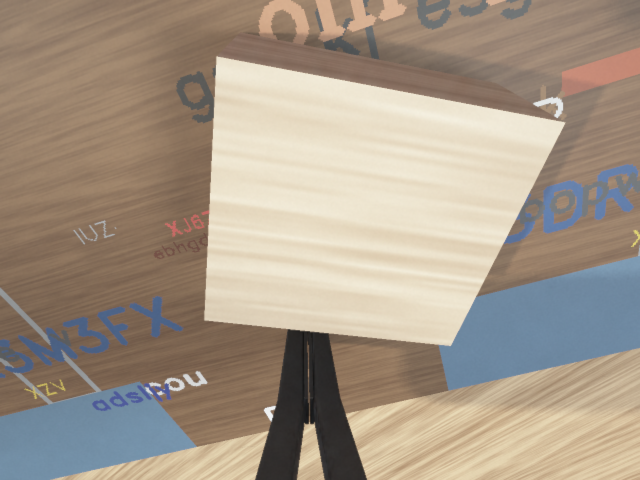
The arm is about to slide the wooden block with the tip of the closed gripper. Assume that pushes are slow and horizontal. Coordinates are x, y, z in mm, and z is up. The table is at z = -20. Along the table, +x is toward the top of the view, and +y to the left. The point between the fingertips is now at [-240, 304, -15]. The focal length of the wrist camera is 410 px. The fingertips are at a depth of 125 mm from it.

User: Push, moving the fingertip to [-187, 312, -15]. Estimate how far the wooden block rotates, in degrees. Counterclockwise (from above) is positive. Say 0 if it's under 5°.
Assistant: -30
